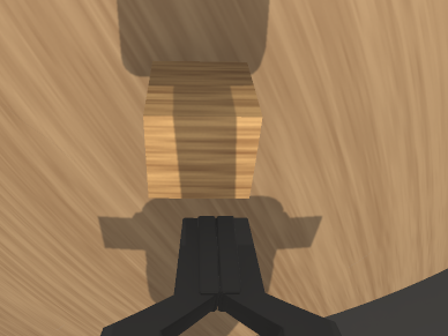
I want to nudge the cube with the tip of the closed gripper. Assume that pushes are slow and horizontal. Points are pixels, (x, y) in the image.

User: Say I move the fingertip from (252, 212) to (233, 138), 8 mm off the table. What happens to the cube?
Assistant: It slides, and turns counterclockwise by about 15° (seen from above).
